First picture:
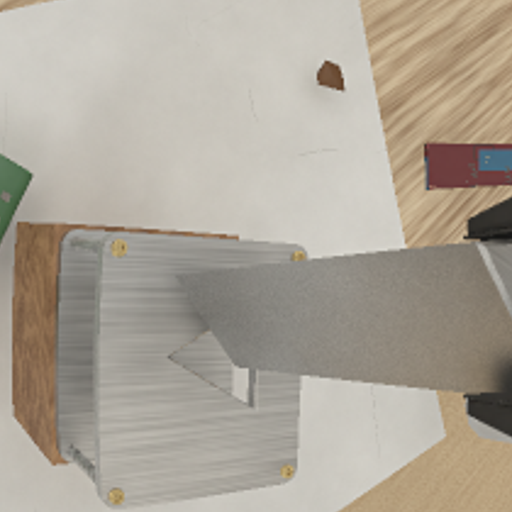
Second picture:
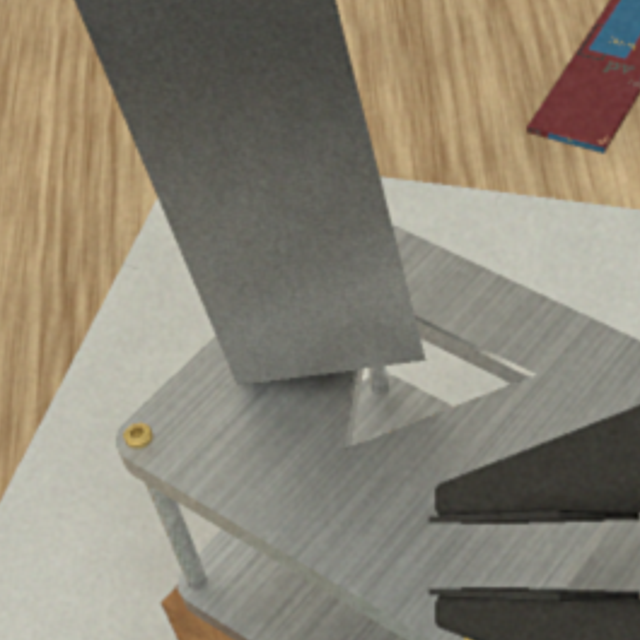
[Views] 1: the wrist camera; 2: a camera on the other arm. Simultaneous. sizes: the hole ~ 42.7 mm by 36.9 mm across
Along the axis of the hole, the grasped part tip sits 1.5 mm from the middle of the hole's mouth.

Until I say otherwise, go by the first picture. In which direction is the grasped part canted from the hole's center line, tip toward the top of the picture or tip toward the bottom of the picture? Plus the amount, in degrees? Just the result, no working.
6 degrees down
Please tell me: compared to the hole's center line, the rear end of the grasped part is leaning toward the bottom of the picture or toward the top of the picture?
up
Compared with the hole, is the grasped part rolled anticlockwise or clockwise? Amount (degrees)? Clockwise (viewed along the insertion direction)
23 degrees clockwise
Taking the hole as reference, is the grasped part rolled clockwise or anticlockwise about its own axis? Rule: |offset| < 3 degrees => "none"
clockwise
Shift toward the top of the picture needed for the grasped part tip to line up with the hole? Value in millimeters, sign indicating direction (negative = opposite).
-18.2
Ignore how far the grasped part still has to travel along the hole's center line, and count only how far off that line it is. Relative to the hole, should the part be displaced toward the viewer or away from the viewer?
Away from the viewer
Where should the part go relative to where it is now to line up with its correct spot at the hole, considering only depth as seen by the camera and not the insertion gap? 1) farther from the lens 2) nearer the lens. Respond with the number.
1
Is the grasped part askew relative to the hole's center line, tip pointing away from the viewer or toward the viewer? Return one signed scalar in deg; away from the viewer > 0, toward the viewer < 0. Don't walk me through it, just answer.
3
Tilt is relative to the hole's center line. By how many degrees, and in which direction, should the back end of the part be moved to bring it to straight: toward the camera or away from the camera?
3°, away from the camera
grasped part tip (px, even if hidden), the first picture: (227, 303)
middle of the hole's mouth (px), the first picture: (229, 355)
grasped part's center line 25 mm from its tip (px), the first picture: (260, 301)
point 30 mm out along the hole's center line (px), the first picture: (271, 369)
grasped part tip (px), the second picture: (333, 337)
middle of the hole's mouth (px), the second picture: (414, 370)
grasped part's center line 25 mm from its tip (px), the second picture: (305, 248)
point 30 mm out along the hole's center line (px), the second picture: (403, 268)
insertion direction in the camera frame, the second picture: [0.04, 0.54, 0.84]
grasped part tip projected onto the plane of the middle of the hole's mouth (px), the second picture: (334, 341)
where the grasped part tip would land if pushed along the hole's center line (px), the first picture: (225, 302)
